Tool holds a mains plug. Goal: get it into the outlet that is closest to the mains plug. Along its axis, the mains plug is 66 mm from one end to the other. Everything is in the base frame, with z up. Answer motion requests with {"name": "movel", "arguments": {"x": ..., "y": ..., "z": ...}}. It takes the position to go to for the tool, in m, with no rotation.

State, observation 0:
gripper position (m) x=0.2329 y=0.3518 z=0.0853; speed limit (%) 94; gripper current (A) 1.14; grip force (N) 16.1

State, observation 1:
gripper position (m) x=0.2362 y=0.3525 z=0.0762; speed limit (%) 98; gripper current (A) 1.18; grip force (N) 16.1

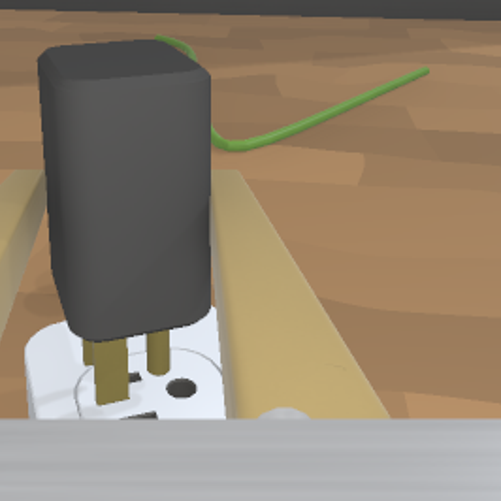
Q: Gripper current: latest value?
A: 1.18 A
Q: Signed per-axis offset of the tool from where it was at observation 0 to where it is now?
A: x=0.0033 y=0.0007 z=-0.0091
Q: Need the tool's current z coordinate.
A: 0.0762 m
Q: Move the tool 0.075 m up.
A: {"name": "movel", "arguments": {"x": 0.2362, "y": 0.3525, "z": 0.1512}}
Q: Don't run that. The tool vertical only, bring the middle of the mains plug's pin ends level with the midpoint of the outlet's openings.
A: {"name": "movel", "arguments": {"x": 0.2362, "y": 0.3525, "z": 0.0716}}
